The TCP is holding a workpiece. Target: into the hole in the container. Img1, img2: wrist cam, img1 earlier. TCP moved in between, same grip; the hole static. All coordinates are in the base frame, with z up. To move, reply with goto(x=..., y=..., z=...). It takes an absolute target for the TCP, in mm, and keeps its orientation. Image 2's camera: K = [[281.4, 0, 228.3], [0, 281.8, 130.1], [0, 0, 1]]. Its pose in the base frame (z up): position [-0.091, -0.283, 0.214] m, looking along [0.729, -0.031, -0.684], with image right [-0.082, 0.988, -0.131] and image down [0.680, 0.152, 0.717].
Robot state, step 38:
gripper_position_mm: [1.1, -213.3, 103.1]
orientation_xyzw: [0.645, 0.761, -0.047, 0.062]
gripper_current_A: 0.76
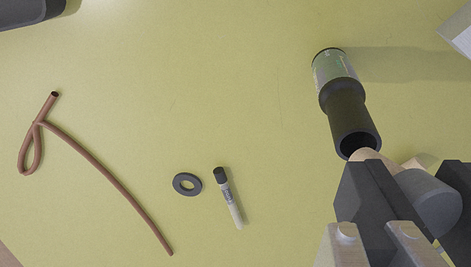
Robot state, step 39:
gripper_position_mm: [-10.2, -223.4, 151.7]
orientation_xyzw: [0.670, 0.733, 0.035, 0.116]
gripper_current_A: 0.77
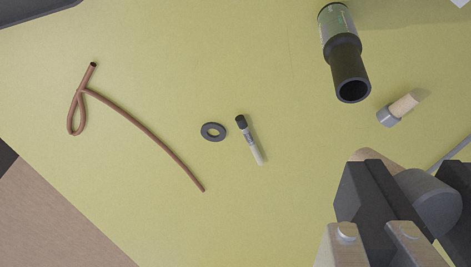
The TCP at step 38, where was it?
[1.1, -213.3, 103.1]
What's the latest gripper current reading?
0.77 A
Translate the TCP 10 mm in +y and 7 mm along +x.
goto(x=-3.2, y=-213.4, z=151.7)
